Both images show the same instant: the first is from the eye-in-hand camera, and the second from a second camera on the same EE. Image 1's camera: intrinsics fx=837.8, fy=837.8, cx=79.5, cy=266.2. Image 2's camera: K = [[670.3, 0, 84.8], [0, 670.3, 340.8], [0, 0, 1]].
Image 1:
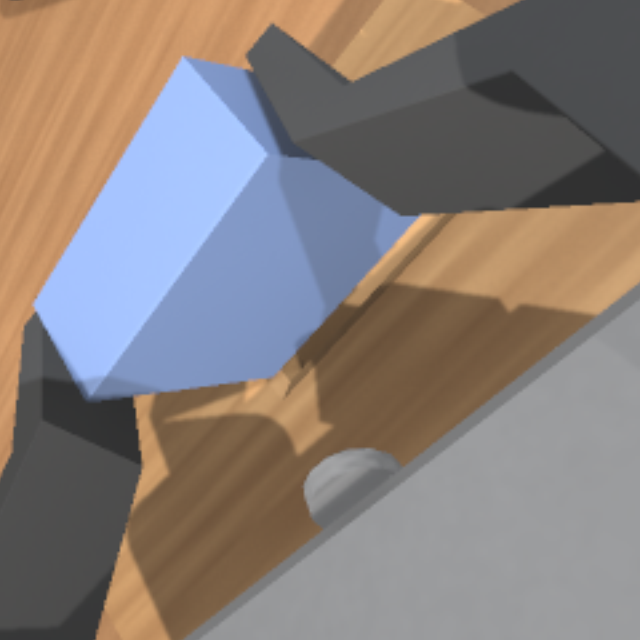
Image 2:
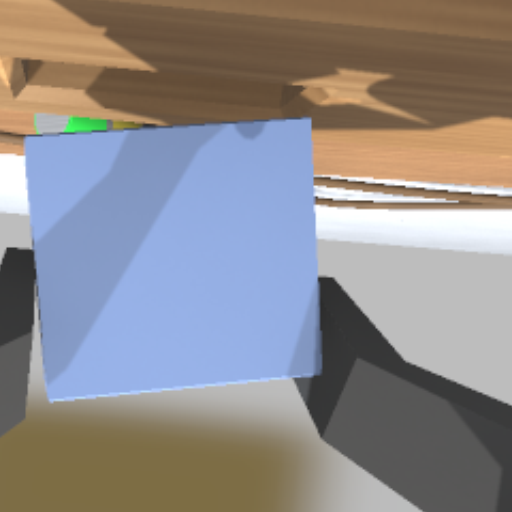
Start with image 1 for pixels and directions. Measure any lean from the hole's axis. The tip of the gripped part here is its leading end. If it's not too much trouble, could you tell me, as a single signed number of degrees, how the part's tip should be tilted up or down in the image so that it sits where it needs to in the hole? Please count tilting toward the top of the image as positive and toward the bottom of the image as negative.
-9°

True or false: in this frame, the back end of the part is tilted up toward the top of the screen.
False

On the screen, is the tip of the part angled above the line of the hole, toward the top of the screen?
Yes

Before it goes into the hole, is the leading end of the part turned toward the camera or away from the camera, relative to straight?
toward

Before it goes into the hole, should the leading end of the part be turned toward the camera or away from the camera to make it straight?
away

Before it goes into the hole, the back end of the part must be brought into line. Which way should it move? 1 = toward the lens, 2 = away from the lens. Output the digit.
1

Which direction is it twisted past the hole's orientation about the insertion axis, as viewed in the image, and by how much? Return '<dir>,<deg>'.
clockwise,4

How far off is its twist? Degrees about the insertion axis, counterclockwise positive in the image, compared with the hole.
-4

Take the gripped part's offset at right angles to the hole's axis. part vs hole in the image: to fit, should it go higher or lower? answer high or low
high

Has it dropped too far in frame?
Yes

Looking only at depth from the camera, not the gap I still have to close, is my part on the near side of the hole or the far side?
It's on the near side.

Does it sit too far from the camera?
No.
